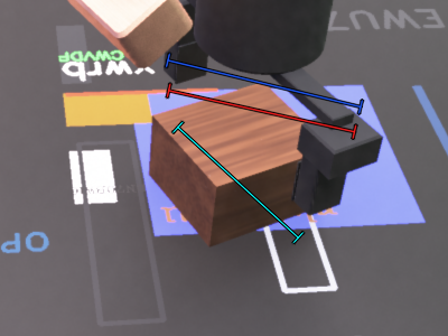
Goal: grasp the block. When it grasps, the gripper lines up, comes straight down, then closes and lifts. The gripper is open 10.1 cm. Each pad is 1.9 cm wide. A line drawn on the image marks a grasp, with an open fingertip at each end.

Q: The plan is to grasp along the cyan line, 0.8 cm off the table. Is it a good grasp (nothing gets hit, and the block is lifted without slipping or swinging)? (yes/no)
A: yes
